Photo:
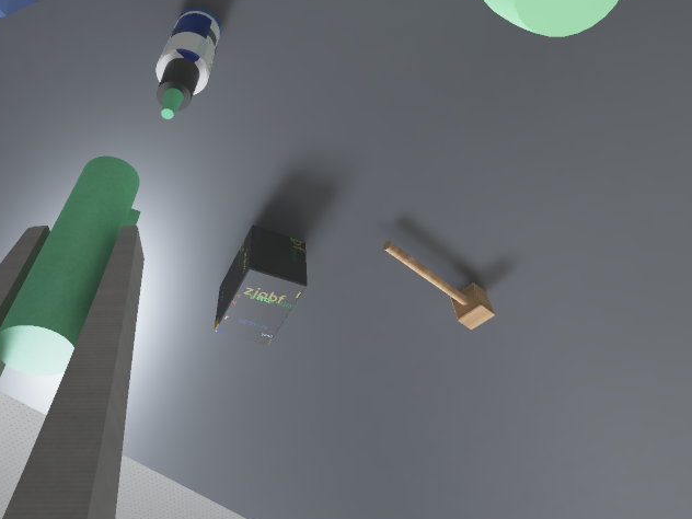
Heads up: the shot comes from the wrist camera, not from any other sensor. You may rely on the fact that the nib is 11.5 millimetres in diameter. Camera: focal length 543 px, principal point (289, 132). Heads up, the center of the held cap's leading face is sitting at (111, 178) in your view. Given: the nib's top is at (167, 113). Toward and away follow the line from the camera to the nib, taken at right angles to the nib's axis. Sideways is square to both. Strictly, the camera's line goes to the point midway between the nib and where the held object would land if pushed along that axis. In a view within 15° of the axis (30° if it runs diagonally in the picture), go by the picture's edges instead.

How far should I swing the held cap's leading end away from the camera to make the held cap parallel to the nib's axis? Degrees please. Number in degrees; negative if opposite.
+1

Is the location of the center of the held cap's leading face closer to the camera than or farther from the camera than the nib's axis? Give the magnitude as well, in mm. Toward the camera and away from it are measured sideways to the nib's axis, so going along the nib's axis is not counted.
7.2 mm farther

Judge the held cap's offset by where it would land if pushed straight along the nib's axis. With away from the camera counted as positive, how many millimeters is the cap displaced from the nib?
7.2 mm
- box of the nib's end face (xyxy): [161, 108, 173, 119]
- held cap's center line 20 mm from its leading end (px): (86, 234)
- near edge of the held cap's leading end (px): (119, 157)
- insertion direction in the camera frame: [-0.01, -0.53, 0.85]
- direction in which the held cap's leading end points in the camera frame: [-0.01, -0.54, 0.84]

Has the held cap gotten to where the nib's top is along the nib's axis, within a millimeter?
no
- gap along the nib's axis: 26.0 mm
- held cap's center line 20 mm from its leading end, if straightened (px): (86, 233)
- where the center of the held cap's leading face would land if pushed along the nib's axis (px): (136, 124)
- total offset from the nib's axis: 10.1 mm
